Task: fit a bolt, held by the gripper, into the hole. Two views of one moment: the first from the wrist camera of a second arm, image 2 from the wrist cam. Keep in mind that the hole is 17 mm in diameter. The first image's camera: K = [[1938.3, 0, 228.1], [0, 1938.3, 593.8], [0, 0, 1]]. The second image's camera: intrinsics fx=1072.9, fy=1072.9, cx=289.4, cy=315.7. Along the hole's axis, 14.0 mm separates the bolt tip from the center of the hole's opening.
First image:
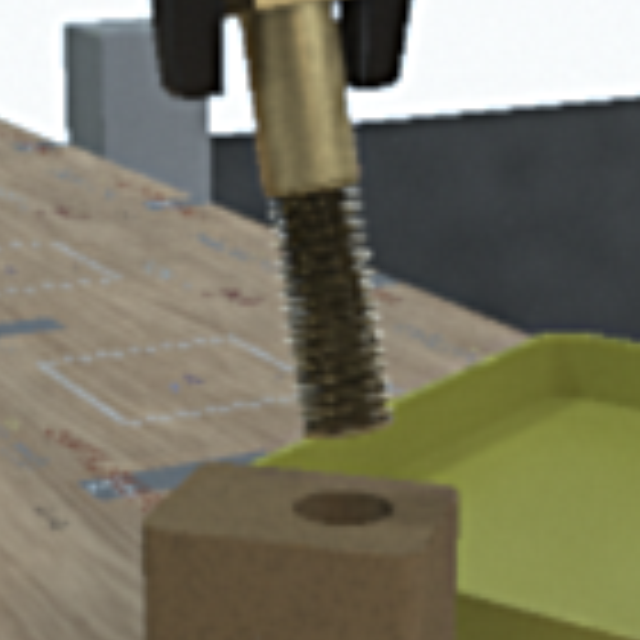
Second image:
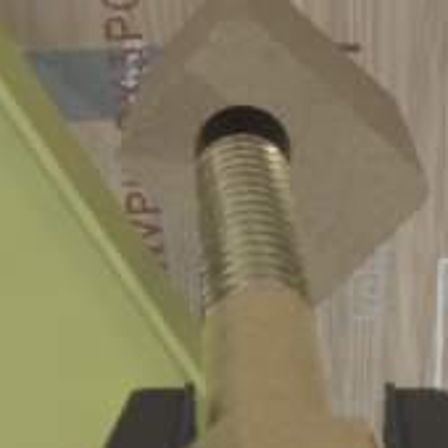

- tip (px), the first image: [347, 429]
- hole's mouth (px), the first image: [343, 507]
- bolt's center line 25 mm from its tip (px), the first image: [325, 278]
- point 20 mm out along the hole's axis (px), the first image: [345, 393]
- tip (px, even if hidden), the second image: [241, 175]
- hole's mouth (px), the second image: [243, 152]
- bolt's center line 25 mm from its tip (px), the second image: [251, 266]
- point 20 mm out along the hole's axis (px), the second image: [240, 194]
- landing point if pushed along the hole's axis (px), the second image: [242, 147]
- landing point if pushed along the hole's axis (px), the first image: [345, 509]

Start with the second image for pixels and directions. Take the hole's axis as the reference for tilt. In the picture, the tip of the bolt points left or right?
left

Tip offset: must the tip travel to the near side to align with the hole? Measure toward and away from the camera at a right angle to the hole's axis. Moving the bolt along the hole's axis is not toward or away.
no

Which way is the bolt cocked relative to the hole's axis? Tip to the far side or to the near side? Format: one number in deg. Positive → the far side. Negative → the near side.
-11.5

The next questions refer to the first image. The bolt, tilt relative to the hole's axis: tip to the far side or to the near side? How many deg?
8.5 deg to the near side

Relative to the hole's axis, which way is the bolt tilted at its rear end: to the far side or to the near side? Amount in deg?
8.5 deg to the far side
